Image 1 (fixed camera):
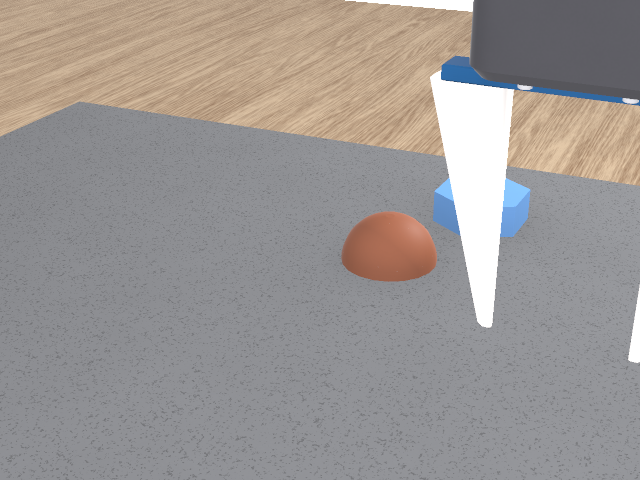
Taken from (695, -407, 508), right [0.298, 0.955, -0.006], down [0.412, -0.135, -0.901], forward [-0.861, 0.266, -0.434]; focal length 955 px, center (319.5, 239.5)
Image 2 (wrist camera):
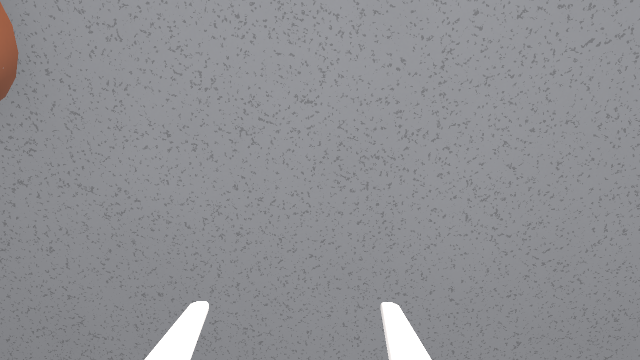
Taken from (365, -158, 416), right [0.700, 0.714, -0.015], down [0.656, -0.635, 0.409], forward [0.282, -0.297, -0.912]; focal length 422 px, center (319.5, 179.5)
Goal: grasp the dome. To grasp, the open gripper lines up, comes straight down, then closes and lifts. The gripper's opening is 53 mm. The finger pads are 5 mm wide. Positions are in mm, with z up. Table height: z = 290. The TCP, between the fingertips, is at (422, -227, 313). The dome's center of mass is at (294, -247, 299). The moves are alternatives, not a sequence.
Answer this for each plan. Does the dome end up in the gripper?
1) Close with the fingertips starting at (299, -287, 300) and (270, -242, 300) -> No.
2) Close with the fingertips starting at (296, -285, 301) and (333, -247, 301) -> No.
